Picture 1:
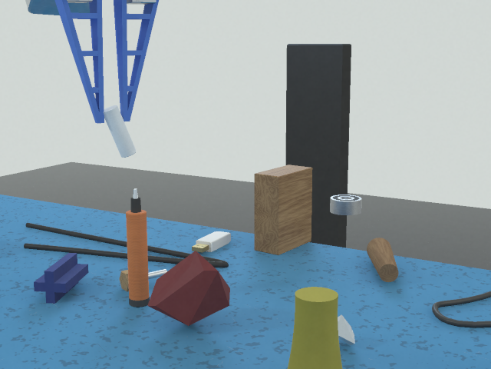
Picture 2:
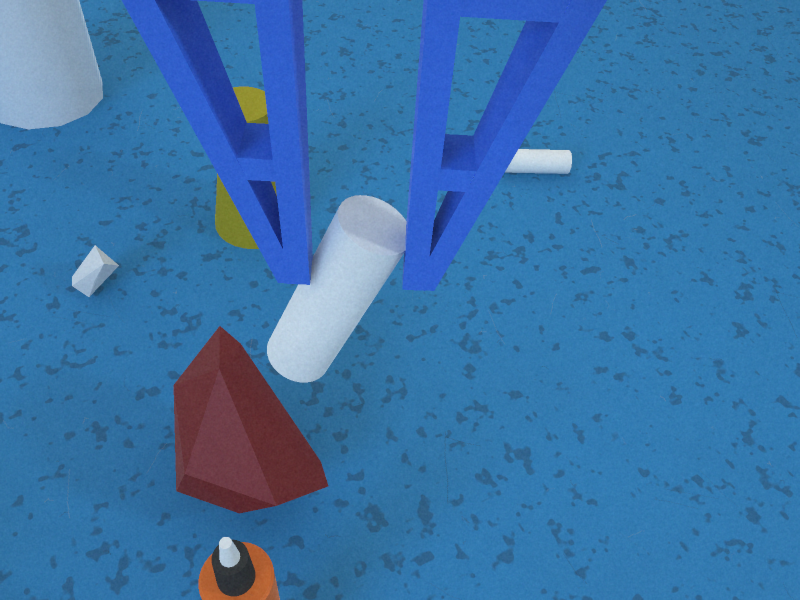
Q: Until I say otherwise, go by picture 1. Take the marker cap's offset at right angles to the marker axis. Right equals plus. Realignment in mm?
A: 4 mm
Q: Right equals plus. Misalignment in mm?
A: -4 mm
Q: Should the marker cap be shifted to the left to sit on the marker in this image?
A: No
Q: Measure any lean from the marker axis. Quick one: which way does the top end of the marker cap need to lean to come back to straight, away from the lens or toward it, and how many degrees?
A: Away from the lens, 8°
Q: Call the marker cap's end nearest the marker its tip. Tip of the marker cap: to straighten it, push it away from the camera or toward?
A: Toward
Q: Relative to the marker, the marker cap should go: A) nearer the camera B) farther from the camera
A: B
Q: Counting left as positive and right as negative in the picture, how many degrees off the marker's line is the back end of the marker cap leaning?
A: 20°
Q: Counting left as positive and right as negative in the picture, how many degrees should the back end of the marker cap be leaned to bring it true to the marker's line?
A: -20°
